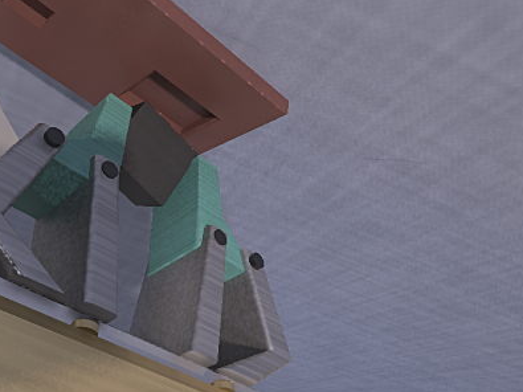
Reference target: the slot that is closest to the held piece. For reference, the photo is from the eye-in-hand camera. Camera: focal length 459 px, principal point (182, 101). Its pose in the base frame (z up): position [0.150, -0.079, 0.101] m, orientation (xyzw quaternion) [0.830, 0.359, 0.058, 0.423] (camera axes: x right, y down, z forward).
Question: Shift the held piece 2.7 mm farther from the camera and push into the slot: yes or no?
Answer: No. That move goes the wrong way. Swing the held piece's rear end 18 degrees right and 8 degrees closer to the camera, pivoting on its leading end. Move the held piece 2.7 mm closer to the camera. Then guide it straight in.
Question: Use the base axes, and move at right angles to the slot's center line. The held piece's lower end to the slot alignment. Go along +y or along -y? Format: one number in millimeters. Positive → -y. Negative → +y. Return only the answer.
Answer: -2.6
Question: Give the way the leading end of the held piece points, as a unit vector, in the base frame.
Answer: [0.21, 0.27, -0.94]
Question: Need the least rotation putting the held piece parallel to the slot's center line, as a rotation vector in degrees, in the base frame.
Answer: [-16, 12, 0]
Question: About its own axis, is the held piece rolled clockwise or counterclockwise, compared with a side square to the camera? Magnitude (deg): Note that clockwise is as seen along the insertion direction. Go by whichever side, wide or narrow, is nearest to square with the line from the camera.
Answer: 19 degrees clockwise
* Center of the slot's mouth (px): (168, 108)
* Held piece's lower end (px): (159, 131)
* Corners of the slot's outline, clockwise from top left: (120, 97), (155, 73), (216, 119), (179, 138)
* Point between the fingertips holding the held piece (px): (144, 150)
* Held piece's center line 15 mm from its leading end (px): (133, 165)
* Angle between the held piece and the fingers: 33 degrees
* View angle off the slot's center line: 52 degrees
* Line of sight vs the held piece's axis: 65 degrees
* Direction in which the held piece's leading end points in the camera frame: [0.53, -0.69, 0.50]
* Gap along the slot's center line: 8.1 mm
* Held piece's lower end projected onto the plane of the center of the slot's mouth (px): (165, 112)
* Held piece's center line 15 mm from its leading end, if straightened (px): (148, 169)
